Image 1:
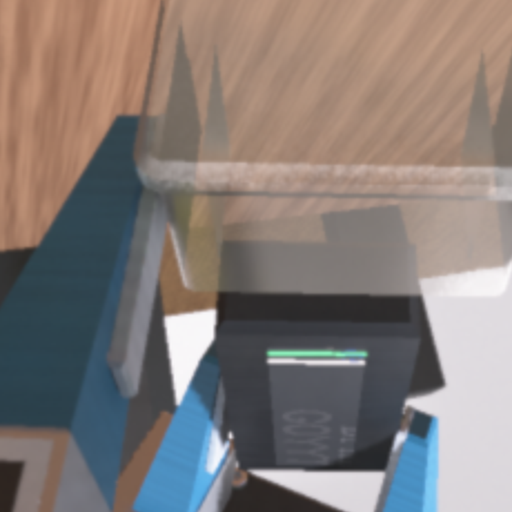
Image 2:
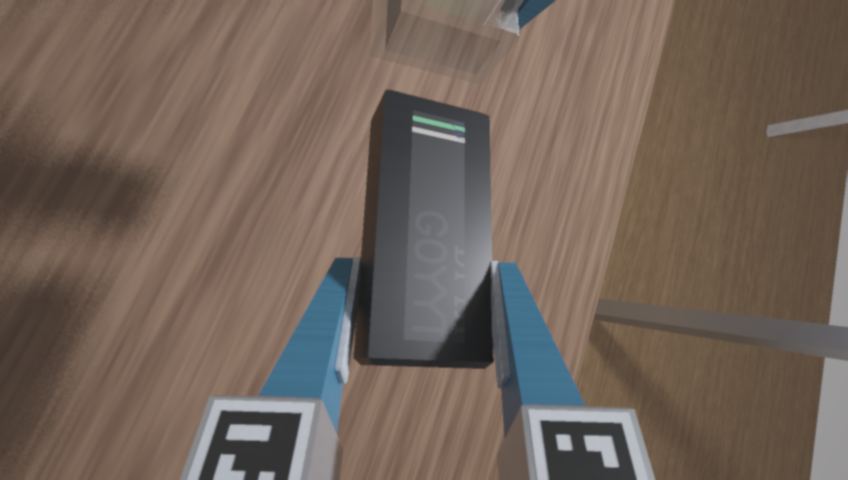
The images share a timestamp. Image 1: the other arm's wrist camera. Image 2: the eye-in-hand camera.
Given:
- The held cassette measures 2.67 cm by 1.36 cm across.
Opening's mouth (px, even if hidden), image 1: (345, 205)
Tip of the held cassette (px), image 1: (318, 282)
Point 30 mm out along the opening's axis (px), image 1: (341, 316)
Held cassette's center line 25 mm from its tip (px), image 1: (316, 356)
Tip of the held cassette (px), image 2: (429, 113)
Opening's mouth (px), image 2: (442, 45)
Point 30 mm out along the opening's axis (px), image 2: (441, 146)
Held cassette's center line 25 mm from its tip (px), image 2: (426, 206)
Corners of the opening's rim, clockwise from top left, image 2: (401, 11), (501, 41), (476, 74), (385, 50)
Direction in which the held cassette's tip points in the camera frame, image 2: [0.03, -0.96, 0.29]
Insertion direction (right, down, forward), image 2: [0.01, -0.96, 0.28]
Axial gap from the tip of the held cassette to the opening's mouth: 20.9 mm
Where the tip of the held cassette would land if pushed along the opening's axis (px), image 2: (430, 44)
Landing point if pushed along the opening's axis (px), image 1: (317, 200)

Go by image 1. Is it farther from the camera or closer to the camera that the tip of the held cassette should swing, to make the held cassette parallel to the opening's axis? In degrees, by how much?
0.0°

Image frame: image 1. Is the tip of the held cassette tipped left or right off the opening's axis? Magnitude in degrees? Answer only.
0.9° right

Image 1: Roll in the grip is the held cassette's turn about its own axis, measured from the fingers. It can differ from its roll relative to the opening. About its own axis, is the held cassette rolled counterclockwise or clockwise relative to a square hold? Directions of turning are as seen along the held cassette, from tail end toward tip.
Clockwise

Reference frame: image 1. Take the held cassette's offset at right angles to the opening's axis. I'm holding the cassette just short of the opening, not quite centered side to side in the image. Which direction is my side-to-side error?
Leftward.

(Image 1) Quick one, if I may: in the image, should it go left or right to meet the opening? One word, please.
right

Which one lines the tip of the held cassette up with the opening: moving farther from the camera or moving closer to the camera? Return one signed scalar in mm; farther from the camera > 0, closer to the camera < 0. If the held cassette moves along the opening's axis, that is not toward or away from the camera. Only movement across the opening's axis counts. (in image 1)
-0.6
